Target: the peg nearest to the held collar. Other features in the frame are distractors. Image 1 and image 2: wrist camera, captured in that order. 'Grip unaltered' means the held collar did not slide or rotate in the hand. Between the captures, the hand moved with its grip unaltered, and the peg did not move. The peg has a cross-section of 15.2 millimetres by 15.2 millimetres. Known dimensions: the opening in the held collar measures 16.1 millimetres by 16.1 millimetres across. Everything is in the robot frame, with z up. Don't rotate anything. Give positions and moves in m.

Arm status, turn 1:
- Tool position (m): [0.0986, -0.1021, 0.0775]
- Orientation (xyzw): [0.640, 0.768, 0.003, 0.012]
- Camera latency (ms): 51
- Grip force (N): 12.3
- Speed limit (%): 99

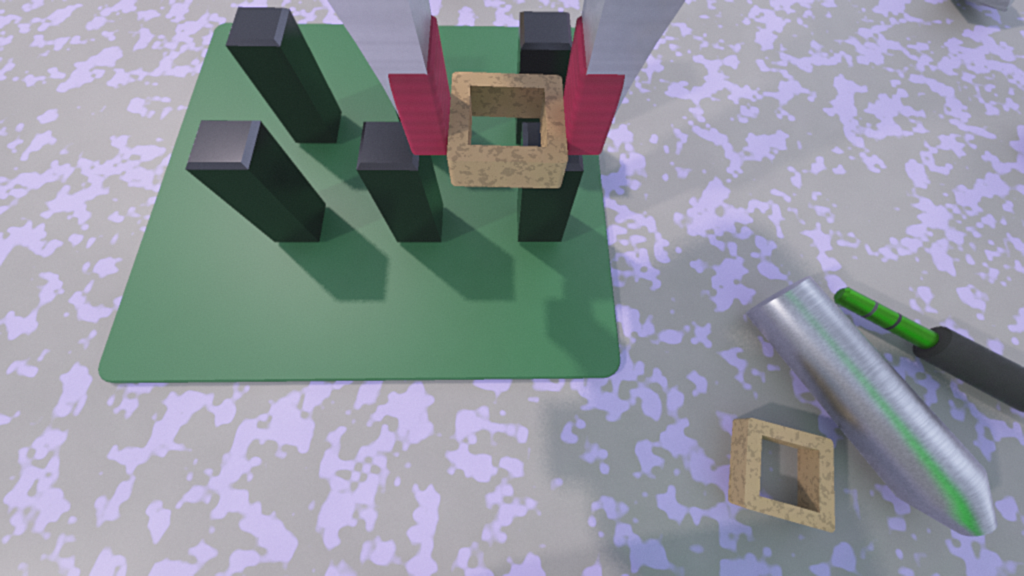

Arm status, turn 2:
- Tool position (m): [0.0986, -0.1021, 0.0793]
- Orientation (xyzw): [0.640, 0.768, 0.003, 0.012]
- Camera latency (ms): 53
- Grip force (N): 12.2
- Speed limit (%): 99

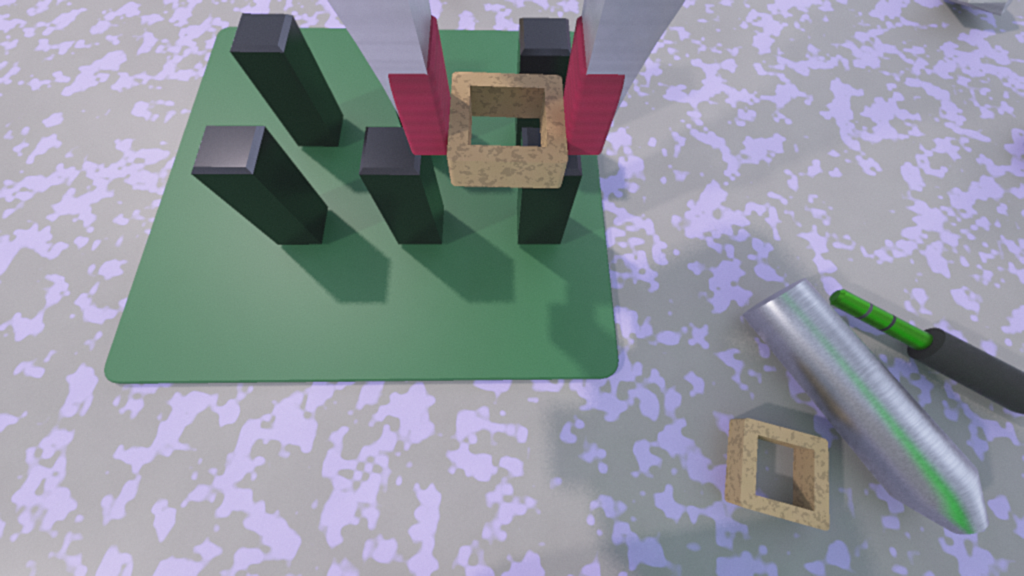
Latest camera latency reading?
53 ms
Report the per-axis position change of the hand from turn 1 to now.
[0.0000, 0.0000, 0.0018]
